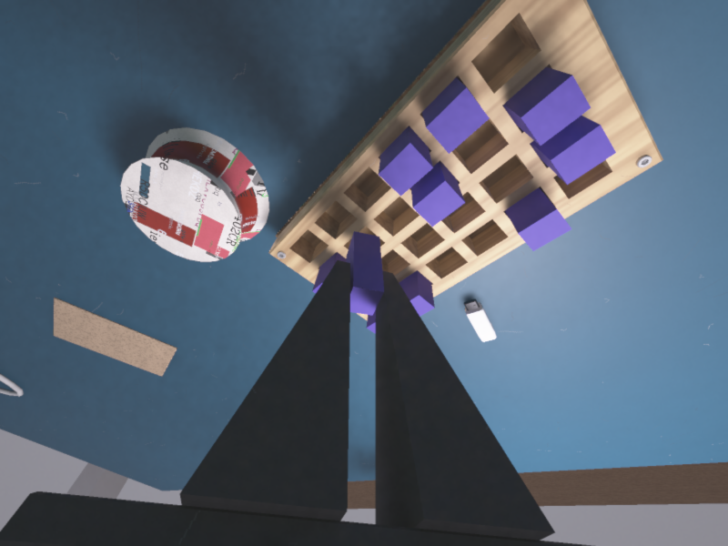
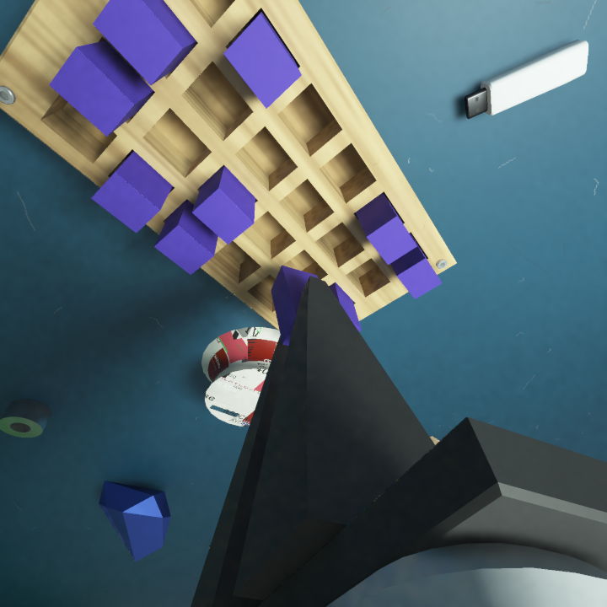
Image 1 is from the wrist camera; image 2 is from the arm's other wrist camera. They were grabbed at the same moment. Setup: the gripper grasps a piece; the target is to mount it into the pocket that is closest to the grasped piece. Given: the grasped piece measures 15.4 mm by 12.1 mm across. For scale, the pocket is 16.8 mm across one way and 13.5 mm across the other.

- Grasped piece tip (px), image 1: (362, 246)
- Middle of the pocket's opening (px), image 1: (364, 244)
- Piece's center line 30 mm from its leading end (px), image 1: (363, 295)
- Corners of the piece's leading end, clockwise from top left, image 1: (354, 231), (379, 236), (370, 260), (346, 255)
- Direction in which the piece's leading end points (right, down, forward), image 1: [-0.01, -0.71, 0.70]
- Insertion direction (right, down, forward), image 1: [0.09, -0.64, 0.76]
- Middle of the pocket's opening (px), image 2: (304, 271)
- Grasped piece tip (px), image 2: (293, 282)
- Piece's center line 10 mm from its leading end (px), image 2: (298, 296)
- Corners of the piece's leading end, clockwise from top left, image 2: (281, 265), (316, 275), (304, 299), (270, 290)
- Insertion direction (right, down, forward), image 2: [-0.08, -0.64, 0.76]
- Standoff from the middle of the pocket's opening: 9 mm
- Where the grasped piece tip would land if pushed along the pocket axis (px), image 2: (292, 270)
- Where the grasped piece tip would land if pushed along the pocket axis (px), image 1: (364, 235)
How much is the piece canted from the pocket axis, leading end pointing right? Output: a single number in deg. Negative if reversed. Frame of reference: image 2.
-7
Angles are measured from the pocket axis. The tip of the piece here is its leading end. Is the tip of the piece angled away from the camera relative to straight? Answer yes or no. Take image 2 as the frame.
yes
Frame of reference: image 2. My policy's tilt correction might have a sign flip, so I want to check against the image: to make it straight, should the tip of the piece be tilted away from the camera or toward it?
The tip should be tilted toward the camera.
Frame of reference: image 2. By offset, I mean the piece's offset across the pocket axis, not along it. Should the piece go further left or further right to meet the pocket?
right
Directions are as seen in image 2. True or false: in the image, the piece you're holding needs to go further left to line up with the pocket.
False
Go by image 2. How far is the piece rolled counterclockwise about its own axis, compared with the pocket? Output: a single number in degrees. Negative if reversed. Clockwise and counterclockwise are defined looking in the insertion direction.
27
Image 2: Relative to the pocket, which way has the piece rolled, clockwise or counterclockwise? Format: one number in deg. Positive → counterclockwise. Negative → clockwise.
27
